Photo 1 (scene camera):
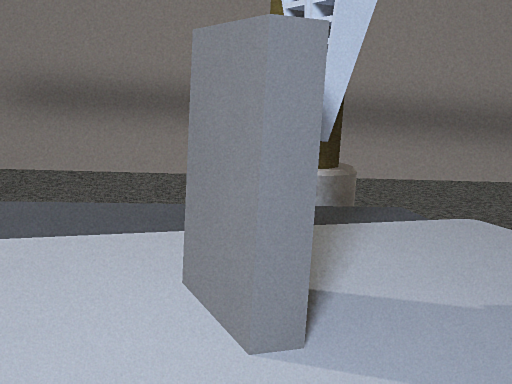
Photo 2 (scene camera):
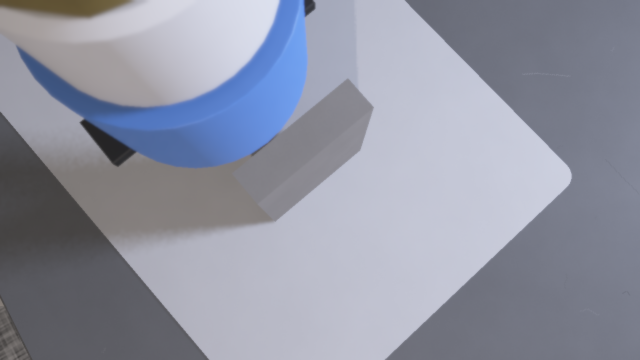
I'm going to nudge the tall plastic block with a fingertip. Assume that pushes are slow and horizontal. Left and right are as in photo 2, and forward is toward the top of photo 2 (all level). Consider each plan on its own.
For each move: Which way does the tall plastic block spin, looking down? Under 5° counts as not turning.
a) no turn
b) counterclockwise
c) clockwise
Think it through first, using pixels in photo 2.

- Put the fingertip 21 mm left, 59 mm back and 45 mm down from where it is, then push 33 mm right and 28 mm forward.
Center of mass: (306, 160)
Path: (210, 243) to (268, 195)
Looking along the push, its line passes 4 mm left of the center of mass.
That leaves almost no lever to turn it.
Answer: a

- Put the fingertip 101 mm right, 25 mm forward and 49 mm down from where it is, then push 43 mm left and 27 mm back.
Center of mass: (306, 160)
Path: (416, 104) to (346, 148)
The line of the push goes through the center of mass.
That leaves almost no lever to turn it.
Answer: a
